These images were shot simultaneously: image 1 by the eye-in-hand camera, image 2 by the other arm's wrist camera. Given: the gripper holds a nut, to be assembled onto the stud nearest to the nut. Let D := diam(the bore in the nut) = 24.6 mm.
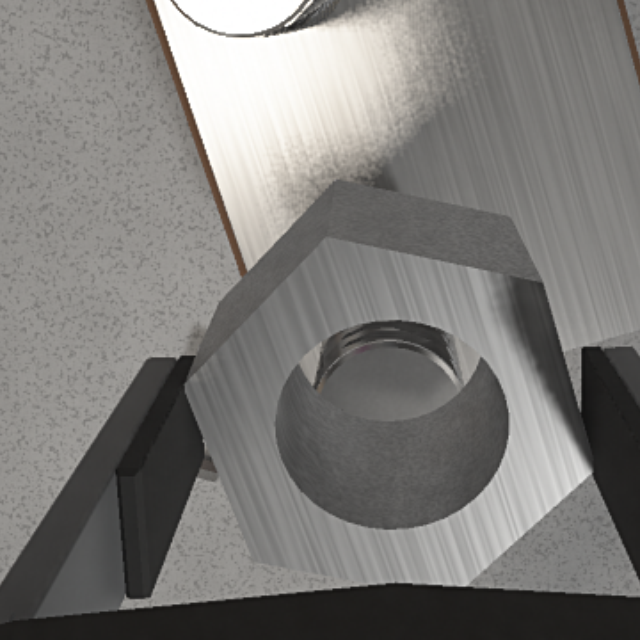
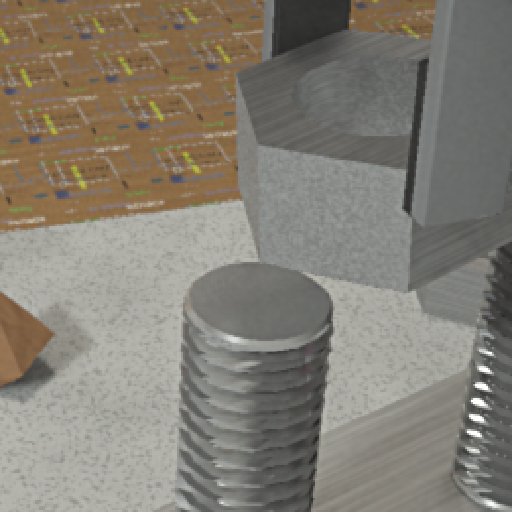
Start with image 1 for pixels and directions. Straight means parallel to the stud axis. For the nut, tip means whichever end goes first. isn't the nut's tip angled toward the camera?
yes
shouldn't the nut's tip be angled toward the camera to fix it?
no
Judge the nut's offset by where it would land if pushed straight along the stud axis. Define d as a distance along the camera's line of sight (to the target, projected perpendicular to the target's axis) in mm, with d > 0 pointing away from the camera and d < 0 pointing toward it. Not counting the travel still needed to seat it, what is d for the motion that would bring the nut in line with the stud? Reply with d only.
17.9
